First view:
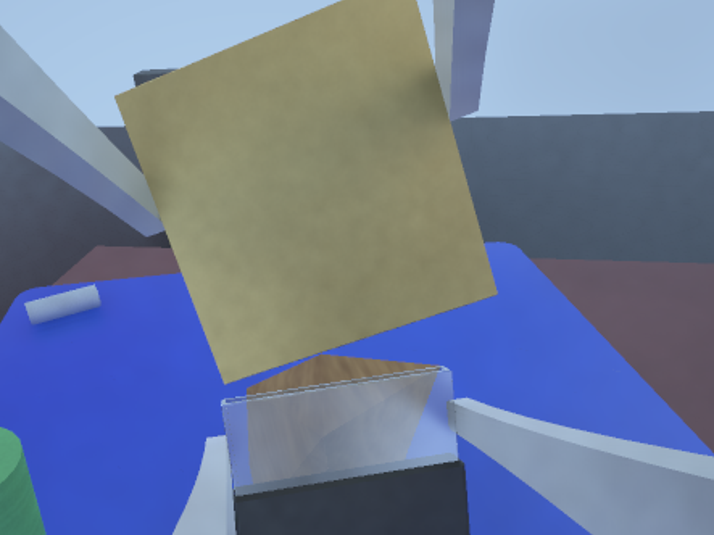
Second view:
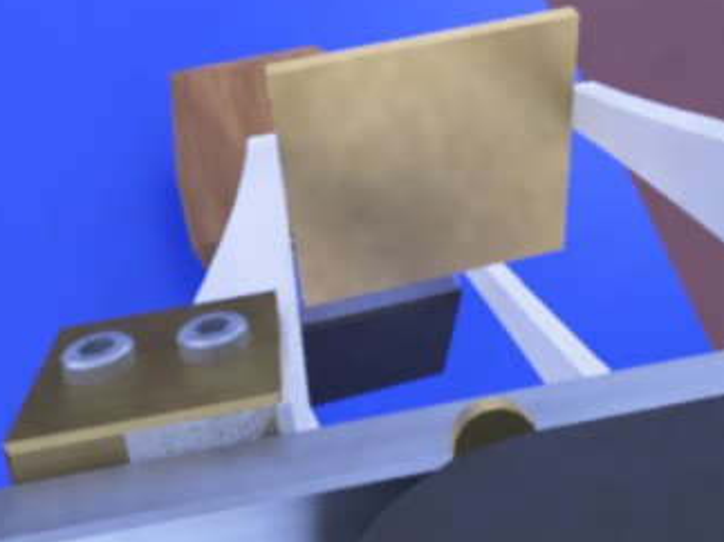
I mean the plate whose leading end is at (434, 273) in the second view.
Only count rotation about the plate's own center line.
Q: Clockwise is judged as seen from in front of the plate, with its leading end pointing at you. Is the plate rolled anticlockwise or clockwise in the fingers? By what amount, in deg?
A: Clockwise, 3 deg

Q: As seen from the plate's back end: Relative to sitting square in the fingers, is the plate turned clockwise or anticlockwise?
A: Anticlockwise

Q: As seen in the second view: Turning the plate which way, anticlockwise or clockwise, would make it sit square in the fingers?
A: Clockwise
